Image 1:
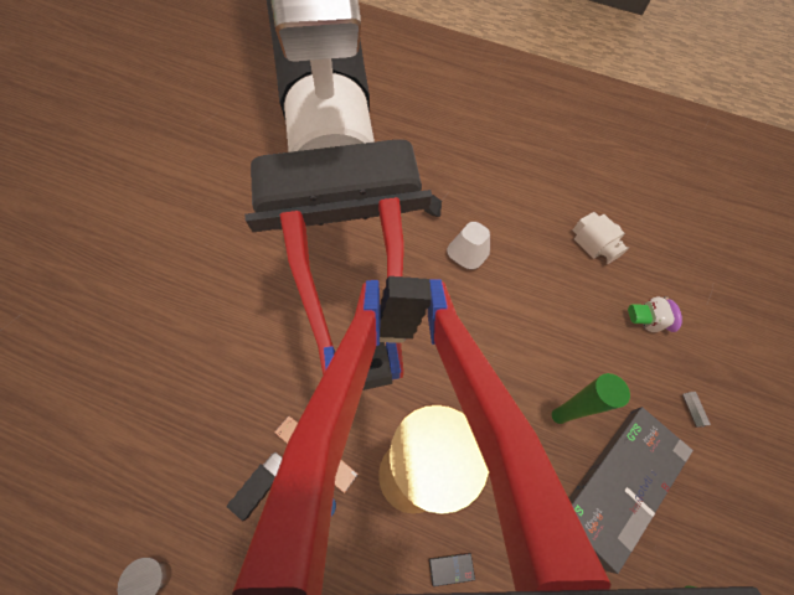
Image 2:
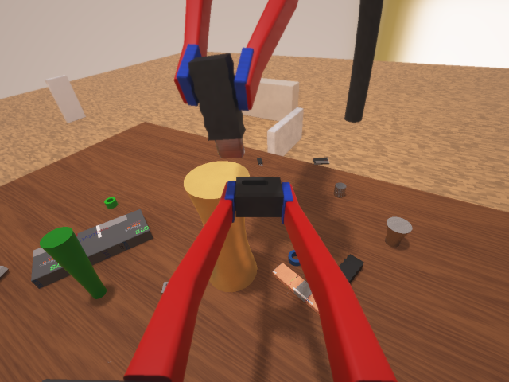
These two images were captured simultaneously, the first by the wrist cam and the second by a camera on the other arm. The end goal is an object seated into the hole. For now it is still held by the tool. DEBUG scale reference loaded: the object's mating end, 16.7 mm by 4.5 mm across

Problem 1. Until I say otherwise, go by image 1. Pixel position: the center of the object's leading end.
(389, 339)
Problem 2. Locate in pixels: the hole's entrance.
(367, 365)
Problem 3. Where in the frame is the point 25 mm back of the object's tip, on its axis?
(397, 318)
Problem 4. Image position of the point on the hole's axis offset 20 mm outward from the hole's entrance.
(364, 353)
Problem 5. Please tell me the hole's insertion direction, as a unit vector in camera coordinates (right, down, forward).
[0.00, 0.46, 0.89]
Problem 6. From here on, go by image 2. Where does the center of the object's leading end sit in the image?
(232, 156)
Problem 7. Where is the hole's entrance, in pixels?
(255, 182)
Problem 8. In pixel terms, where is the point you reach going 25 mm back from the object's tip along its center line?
(223, 116)
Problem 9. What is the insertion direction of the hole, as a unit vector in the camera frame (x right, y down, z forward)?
[-0.03, 0.80, 0.60]
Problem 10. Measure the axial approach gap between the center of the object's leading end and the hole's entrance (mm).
22.5
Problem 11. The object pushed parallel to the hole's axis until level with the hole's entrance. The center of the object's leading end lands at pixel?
(232, 186)
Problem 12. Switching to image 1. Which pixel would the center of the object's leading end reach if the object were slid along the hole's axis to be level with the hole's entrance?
(390, 353)
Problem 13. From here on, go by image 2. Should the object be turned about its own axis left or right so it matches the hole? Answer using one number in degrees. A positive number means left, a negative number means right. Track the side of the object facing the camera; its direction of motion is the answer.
-11
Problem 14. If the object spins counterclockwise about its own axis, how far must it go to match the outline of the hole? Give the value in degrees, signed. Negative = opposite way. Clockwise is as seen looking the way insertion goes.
11
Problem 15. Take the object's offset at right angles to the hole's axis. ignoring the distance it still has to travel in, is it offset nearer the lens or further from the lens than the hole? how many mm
nearer the lens, 4.5 mm
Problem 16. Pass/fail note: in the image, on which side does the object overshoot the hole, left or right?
Left
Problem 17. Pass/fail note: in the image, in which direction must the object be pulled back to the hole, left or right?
Right
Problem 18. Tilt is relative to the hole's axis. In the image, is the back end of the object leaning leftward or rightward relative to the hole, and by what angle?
Leftward, 10°
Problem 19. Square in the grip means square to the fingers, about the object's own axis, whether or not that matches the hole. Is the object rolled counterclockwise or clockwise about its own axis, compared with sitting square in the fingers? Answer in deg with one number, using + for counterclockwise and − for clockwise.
0
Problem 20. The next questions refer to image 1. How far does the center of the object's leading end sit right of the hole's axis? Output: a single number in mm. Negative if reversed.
14.3
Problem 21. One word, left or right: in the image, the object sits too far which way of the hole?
right
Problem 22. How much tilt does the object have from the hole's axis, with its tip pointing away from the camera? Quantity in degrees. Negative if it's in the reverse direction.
-1
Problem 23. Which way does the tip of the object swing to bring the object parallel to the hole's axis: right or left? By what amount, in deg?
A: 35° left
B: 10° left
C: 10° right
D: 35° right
C
